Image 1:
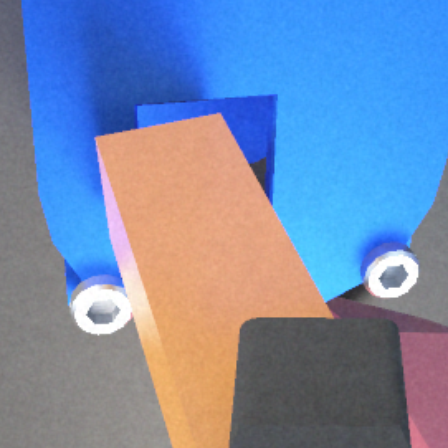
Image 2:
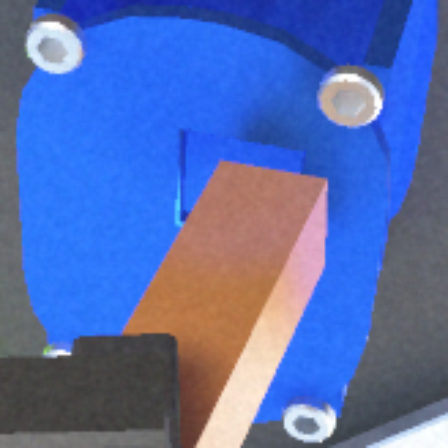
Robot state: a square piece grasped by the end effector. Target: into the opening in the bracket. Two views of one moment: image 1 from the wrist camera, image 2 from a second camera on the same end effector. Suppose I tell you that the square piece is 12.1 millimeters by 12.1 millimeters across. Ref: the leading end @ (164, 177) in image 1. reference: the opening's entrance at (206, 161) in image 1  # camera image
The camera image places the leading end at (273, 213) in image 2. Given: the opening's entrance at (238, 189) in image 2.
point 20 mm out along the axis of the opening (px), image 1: (248, 282)
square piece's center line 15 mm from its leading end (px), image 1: (203, 271)
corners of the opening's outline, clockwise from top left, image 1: (137, 107), (274, 96), (269, 210), (141, 224)
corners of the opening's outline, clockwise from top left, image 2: (181, 130), (302, 153), (292, 246), (178, 223)
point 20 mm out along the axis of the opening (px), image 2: (192, 308)
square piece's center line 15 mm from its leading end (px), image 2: (229, 297)
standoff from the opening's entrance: 2.6 mm
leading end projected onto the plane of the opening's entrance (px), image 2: (278, 198)
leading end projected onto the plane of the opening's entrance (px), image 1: (160, 163)

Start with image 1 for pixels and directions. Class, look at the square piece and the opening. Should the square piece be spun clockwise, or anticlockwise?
clockwise

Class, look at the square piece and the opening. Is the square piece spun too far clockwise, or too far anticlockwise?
anticlockwise

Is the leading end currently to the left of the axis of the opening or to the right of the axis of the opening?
left

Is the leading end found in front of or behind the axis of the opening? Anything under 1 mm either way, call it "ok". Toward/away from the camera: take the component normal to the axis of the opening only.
in front

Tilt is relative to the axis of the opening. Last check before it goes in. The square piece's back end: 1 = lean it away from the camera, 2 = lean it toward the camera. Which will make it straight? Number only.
2

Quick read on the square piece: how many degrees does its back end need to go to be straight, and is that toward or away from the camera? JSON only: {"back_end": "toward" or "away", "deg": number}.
{"back_end": "toward", "deg": 3}

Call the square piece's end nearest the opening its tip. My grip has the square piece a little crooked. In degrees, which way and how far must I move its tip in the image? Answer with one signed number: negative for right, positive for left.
-4°

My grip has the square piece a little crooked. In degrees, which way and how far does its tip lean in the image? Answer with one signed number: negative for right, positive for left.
4°
